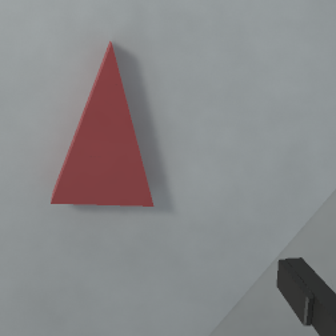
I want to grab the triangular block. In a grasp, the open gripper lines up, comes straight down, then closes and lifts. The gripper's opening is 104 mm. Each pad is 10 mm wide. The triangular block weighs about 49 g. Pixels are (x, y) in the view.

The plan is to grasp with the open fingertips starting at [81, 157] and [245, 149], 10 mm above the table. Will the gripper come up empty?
Yes
